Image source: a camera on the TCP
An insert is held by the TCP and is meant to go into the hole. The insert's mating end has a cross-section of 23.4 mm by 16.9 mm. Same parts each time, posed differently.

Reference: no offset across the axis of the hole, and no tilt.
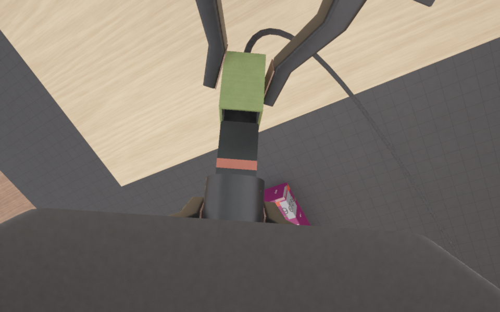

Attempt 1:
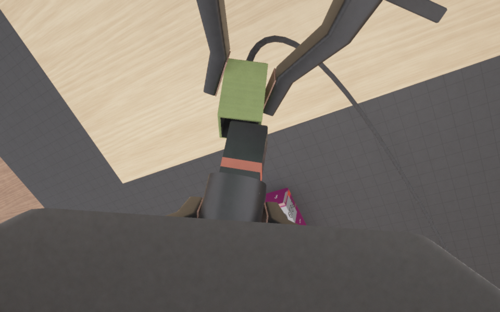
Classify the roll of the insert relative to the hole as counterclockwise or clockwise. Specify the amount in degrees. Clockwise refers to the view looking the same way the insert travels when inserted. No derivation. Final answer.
Counterclockwise, 6°

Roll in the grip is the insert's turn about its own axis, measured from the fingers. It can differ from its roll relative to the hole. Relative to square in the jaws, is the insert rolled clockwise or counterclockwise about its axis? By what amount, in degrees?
Counterclockwise, 6°

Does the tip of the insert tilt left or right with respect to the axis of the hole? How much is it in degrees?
Right, 4°

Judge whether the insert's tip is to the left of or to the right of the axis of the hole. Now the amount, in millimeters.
Right, 5.6 mm
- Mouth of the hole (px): (238, 130)
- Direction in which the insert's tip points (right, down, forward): [0.17, -0.93, 0.31]
